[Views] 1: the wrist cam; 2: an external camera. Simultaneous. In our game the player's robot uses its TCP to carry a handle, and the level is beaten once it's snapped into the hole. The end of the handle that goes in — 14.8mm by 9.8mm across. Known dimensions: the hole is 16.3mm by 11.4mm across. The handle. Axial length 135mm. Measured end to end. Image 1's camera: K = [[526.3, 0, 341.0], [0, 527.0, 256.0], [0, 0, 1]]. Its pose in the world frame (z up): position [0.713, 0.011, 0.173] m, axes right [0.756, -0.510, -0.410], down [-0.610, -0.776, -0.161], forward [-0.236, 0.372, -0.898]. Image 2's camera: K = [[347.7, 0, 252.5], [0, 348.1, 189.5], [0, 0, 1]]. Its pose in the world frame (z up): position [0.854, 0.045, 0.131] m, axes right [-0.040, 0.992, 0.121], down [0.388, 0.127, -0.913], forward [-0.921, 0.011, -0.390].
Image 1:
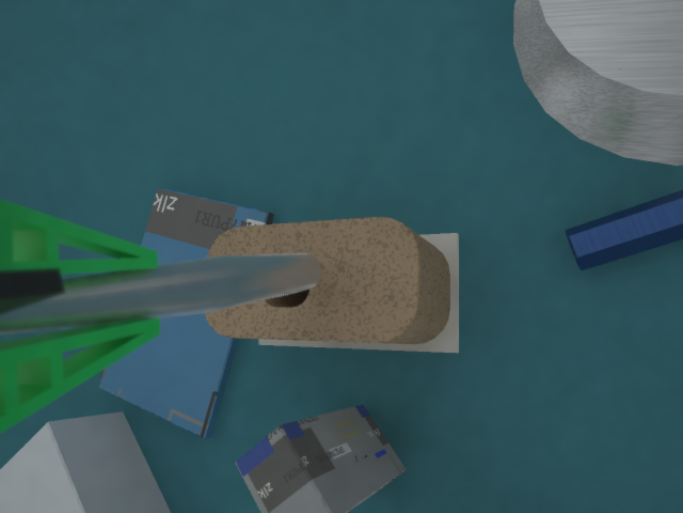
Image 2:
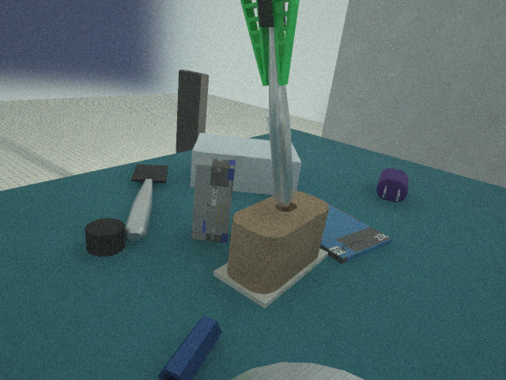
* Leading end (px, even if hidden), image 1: [301, 273]
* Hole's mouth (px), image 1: [285, 287]
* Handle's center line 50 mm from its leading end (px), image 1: [200, 286]
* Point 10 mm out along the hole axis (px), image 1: [266, 283]
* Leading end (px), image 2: [284, 204]
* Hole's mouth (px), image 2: [286, 206]
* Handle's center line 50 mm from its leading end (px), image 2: [279, 119]
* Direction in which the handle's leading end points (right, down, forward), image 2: [0.09, 0.93, 0.36]
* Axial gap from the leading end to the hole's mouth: 5.4 mm
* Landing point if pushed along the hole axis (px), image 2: [283, 212]
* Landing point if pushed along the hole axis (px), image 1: [310, 275]

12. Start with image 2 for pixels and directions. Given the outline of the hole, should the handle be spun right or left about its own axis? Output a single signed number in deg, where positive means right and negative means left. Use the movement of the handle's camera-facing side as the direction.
-14.4

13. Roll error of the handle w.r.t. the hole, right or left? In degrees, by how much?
Right, 14.4°

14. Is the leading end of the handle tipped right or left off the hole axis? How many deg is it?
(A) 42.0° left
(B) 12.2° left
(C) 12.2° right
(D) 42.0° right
C

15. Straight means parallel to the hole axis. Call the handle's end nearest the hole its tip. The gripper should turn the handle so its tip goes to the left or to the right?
So the tip goes to the left.

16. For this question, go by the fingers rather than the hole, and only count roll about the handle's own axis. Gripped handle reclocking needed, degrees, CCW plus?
-14.4°

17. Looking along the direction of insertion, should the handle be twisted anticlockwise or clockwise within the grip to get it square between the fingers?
clockwise

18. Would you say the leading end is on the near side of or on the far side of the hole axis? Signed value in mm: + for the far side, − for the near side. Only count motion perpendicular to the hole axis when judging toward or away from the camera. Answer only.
-8.9

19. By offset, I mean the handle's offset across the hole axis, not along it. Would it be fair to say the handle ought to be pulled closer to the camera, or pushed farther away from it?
pushed

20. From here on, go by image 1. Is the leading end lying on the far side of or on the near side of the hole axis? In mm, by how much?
Near side, 7.4 mm

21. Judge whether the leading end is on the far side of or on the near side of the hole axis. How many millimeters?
Near side, 7.4 mm
